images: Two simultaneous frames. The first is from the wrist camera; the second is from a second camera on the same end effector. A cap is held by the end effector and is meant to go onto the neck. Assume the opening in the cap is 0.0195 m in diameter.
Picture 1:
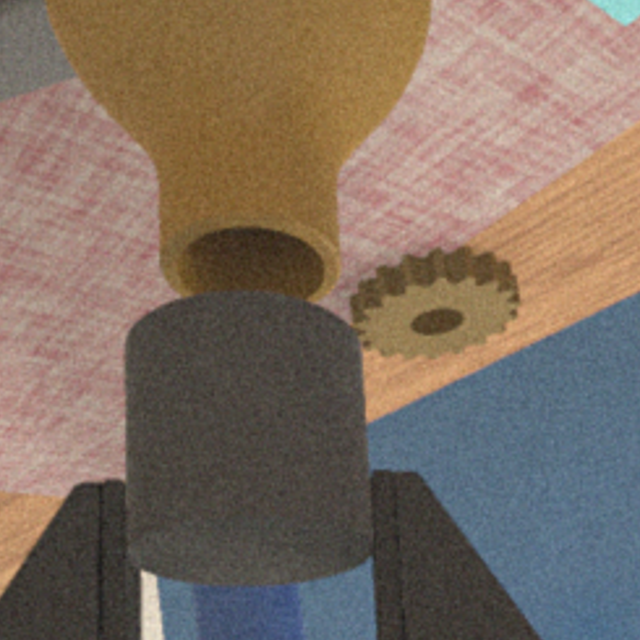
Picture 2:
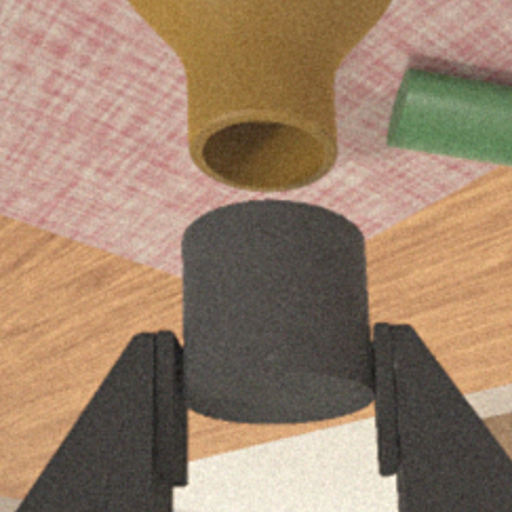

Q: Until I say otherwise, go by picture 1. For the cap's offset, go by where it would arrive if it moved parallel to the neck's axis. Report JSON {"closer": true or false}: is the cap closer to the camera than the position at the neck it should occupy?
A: {"closer": true}
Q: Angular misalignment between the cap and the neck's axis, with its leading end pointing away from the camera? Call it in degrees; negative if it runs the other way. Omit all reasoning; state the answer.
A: -1
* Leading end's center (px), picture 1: (245, 351)
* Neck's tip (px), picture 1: (251, 272)
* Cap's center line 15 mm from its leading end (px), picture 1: (251, 498)
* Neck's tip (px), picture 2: (264, 156)
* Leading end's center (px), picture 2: (275, 244)
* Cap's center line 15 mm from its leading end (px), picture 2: (279, 357)
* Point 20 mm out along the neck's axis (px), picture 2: (270, 308)
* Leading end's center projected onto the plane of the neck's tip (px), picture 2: (272, 168)
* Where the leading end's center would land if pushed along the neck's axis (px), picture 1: (242, 255)
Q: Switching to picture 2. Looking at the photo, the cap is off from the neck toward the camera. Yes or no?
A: No
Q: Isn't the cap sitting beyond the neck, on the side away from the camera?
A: Yes
